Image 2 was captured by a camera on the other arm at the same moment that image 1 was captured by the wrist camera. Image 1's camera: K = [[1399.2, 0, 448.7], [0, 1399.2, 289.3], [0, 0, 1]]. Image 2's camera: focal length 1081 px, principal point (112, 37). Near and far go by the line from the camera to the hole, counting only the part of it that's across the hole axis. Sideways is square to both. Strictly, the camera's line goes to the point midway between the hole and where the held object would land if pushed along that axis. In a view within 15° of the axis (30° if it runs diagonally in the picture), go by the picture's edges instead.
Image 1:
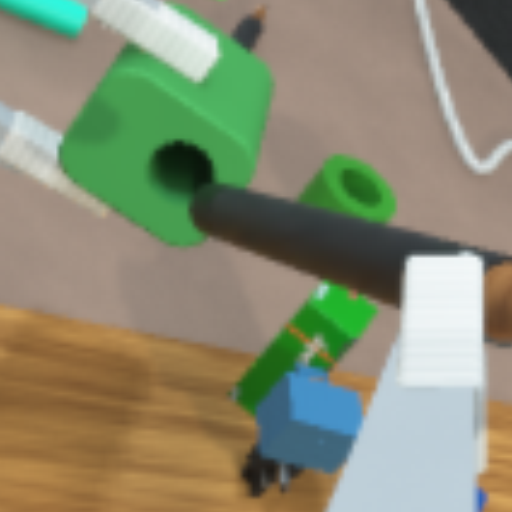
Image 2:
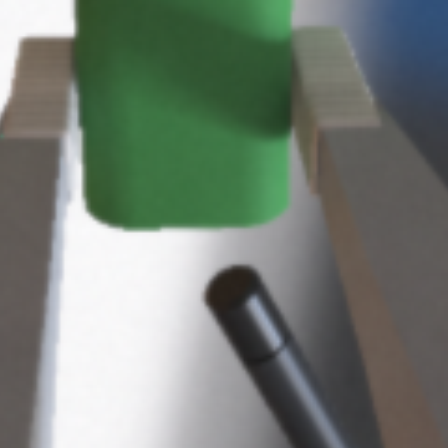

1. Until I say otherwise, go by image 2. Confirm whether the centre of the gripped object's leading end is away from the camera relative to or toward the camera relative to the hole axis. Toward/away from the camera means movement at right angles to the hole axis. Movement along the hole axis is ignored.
away
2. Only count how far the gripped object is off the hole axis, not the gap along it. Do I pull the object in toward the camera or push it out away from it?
Pull it in toward the camera, 6.6 mm.
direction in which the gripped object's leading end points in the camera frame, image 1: [-0.43, -0.14, 0.89]
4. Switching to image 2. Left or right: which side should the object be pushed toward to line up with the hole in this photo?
left
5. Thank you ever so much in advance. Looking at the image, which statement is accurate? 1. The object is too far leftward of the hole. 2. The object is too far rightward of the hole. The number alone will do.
2
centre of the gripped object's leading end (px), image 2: (228, 283)
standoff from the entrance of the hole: 24.3 mm
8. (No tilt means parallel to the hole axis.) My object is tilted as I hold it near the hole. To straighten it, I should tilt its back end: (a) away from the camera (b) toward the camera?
b
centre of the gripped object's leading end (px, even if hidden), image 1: (214, 209)
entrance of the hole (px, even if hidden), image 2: (185, 158)
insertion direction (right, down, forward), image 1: [-0.05, -0.40, 0.92]
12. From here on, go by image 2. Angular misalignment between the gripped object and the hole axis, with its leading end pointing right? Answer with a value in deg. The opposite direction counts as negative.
-24
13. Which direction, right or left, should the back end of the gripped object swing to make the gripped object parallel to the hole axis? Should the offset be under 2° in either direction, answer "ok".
left
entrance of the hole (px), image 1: (180, 173)
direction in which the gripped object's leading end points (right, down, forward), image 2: [-0.45, -0.78, -0.43]
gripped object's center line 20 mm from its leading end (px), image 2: (277, 367)
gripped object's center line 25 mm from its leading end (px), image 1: (258, 223)
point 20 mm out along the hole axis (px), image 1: (167, 209)
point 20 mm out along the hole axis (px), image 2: (187, 281)
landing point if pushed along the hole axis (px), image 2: (228, 139)
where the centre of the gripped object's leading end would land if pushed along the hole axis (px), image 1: (227, 165)
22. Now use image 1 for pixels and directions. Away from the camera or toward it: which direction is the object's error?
Toward the camera.
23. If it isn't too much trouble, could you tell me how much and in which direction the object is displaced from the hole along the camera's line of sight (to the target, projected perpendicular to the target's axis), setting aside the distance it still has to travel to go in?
4.6 mm toward the camera
